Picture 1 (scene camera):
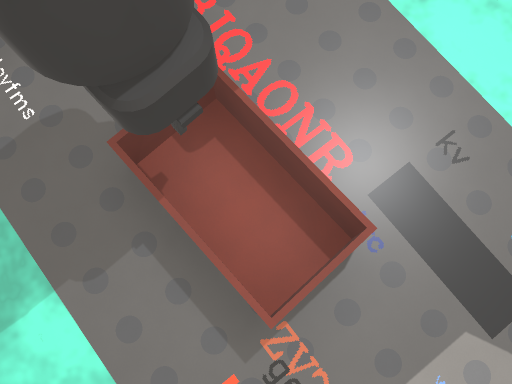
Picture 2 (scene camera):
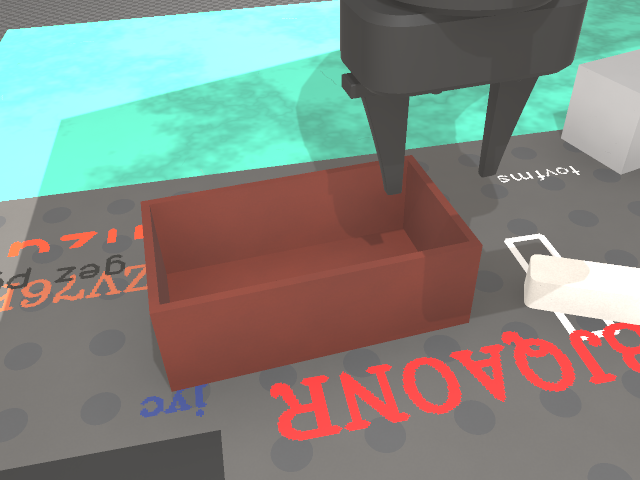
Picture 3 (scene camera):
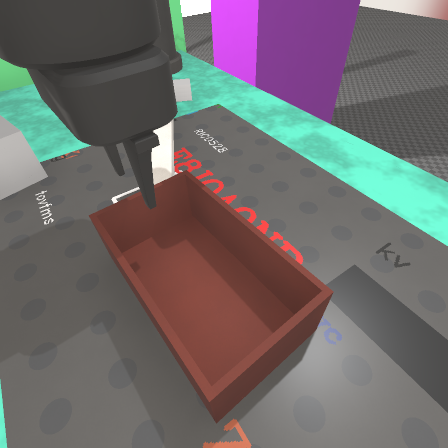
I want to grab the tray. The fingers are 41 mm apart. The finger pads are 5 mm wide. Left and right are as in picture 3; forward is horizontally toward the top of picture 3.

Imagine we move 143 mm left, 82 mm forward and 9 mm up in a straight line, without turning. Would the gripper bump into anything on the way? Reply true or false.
false
